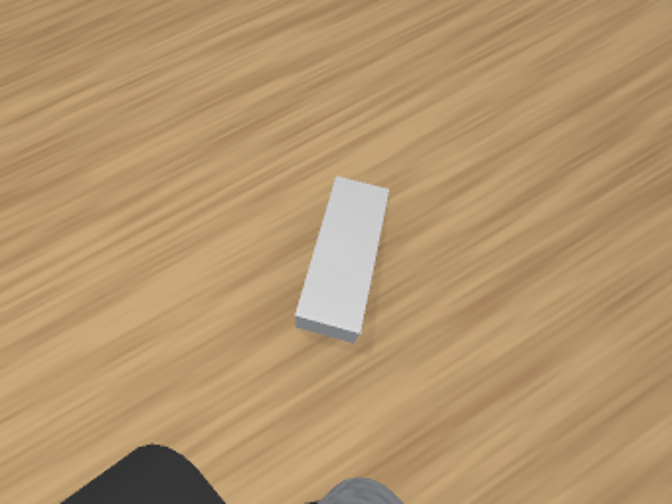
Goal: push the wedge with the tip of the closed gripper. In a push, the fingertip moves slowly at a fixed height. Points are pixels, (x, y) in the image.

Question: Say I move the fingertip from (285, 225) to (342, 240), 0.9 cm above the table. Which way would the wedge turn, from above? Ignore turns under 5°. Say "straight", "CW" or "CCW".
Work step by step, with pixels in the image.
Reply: In the image, it goes mostly right.
The center of mass is at (340, 271).
The push's line passes above the center of mass.
Pushing right, above the center of mass, turns it clockwise.
Answer: CW
